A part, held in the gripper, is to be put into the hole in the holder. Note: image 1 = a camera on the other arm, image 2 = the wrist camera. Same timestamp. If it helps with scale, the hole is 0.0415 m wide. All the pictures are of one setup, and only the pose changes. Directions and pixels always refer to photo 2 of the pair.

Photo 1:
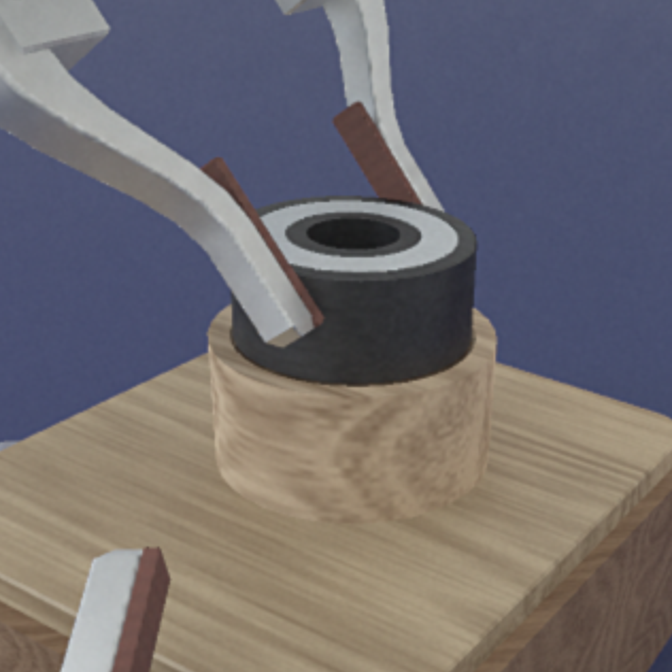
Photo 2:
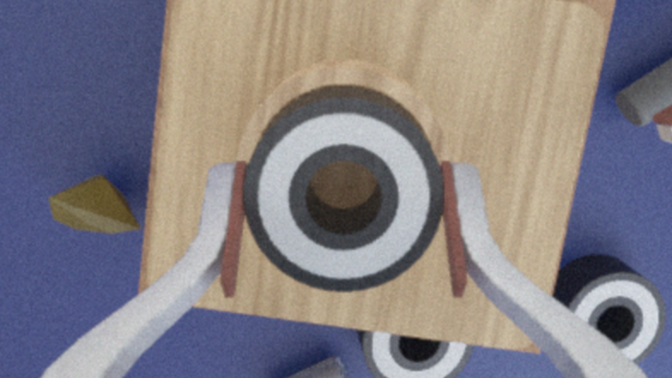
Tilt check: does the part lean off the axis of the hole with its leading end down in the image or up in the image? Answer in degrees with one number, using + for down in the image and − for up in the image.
0
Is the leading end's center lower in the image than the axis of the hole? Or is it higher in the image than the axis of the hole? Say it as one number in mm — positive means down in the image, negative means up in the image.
0.1
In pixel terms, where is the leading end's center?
[343, 175]

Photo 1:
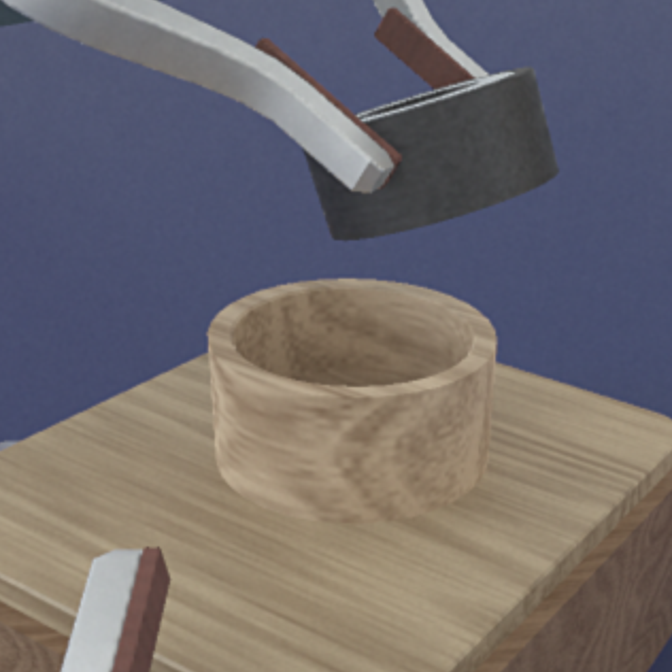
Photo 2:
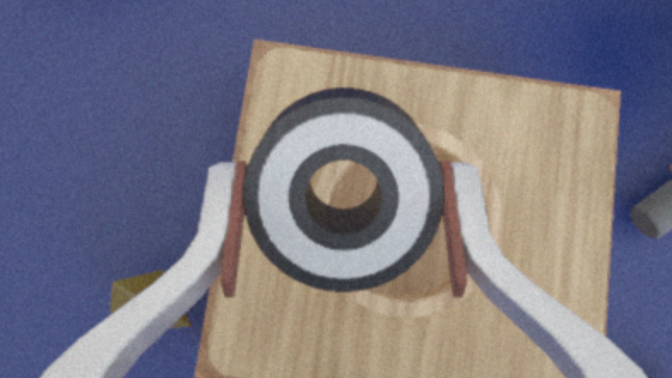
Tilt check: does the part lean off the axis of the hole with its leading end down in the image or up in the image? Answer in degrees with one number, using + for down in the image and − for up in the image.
-21
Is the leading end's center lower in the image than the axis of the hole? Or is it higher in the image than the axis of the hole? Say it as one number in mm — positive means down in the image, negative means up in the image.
-8.6
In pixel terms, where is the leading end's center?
[343, 175]

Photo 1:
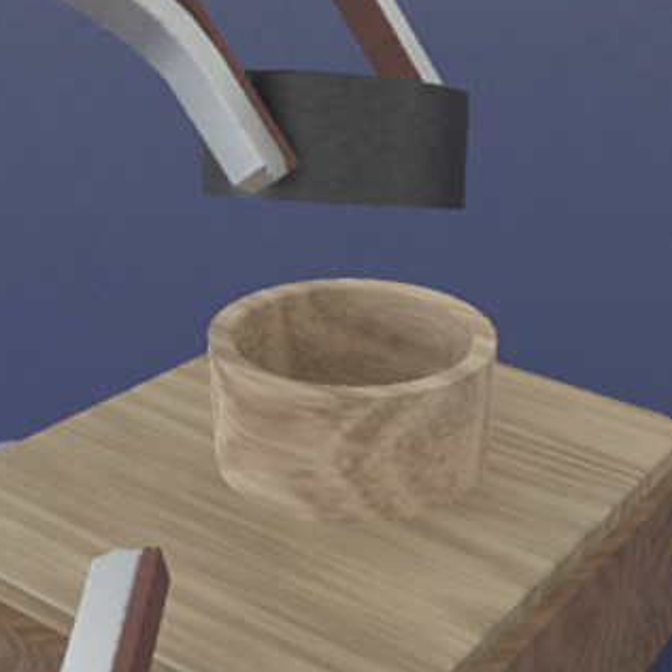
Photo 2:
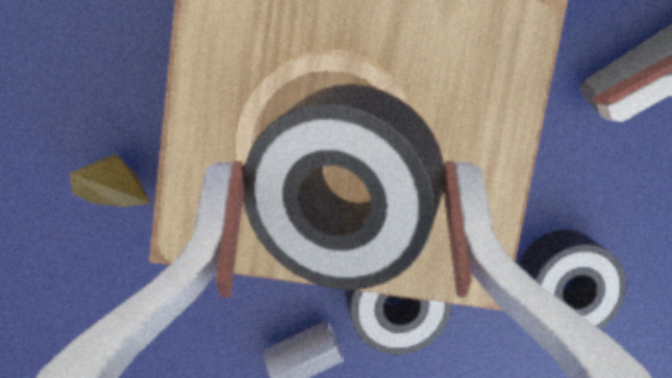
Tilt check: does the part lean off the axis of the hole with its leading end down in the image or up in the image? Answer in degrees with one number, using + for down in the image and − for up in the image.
-7
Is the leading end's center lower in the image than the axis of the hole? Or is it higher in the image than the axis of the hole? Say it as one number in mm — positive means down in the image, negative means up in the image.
-0.1
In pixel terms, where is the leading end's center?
[355, 171]

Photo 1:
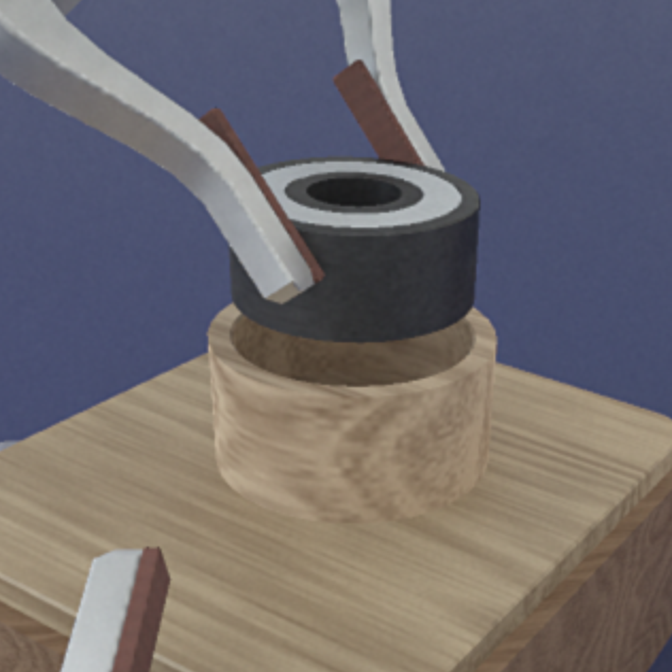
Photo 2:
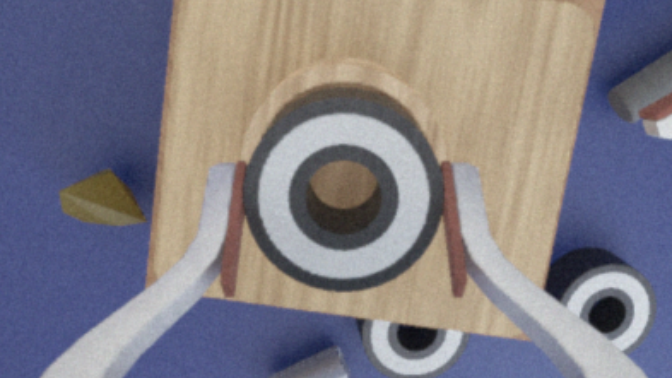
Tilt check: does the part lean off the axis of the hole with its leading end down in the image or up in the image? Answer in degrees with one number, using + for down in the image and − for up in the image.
0
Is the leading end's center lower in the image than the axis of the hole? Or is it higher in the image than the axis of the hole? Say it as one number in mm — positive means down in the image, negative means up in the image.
0.0
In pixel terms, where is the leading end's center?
[343, 175]

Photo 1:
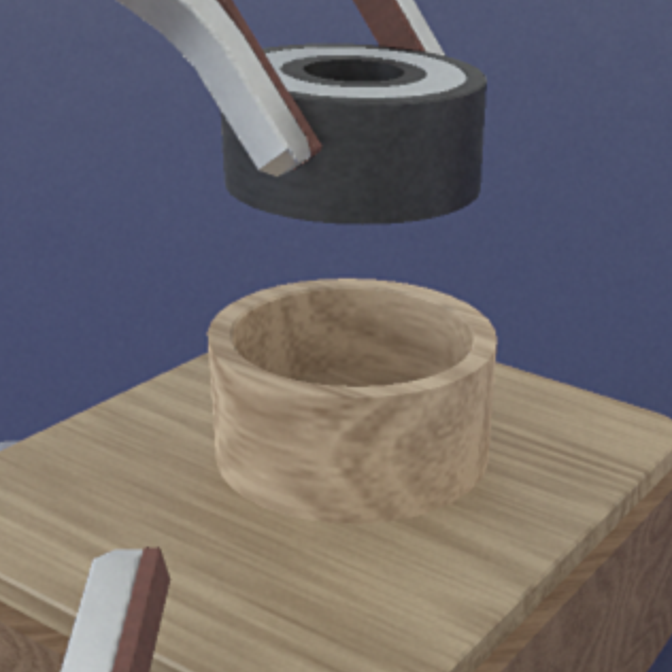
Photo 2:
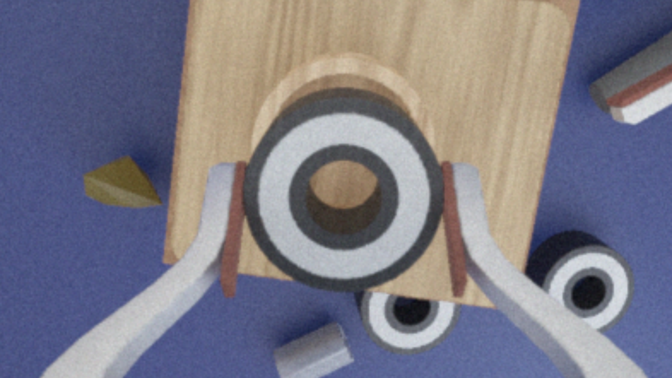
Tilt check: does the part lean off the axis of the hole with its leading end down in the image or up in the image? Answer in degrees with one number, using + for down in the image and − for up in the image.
0
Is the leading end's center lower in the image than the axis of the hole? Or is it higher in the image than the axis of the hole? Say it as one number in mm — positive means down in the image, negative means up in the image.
0.1
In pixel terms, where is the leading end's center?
[343, 175]

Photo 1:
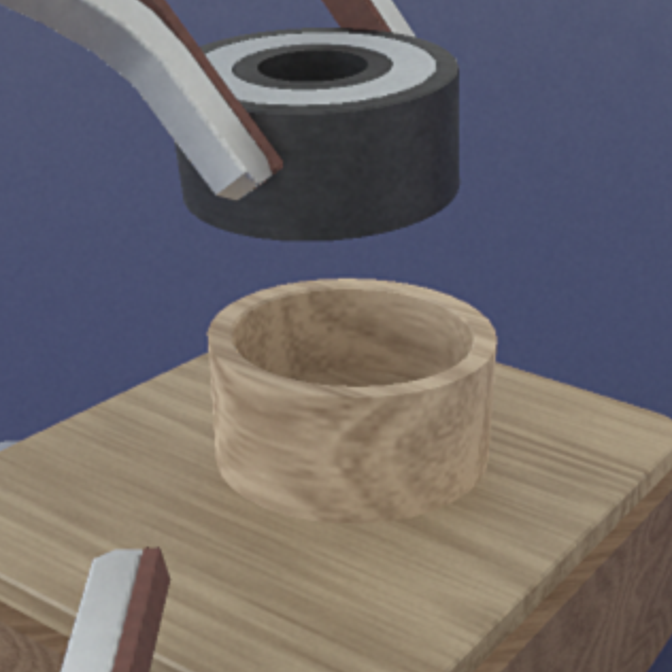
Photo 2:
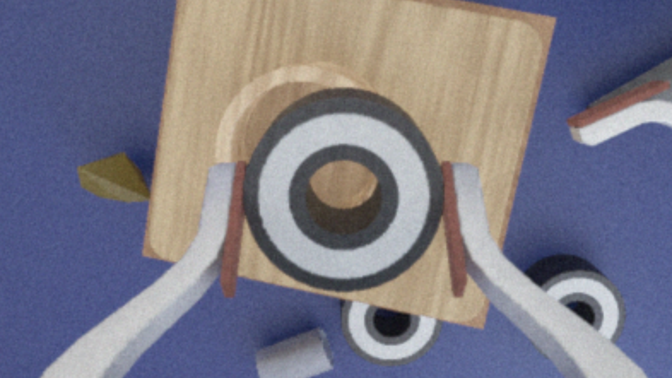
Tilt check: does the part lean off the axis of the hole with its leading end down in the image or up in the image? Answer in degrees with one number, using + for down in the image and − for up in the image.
-1
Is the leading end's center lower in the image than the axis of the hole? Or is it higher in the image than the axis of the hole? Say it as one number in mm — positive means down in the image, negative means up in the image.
-1.8
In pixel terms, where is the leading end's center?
[343, 175]
